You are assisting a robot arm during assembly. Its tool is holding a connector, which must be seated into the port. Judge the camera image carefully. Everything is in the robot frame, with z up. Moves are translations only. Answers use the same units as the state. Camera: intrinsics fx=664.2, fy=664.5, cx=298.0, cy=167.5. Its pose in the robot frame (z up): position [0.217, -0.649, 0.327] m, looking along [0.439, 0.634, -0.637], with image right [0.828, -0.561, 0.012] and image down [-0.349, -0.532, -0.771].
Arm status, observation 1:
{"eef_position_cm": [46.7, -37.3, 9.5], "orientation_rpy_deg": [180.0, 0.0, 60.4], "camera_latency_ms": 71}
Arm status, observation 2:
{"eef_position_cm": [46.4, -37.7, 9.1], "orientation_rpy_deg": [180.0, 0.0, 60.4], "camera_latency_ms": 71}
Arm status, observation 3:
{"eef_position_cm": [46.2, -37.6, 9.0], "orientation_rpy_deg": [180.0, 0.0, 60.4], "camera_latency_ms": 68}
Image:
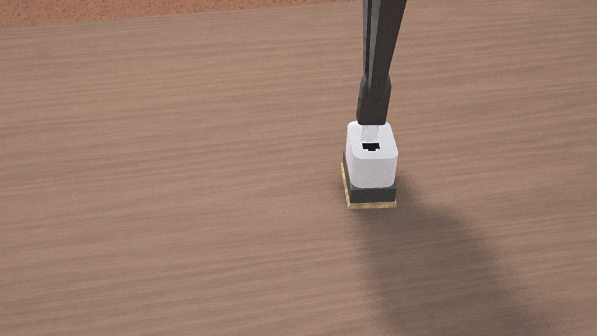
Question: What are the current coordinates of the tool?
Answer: [46.2, -37.6, 9.0]

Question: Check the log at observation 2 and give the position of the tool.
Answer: [46.4, -37.7, 9.1]

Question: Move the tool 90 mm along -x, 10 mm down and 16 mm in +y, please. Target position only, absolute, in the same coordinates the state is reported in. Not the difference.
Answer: [37.2, -36.0, 8.0]
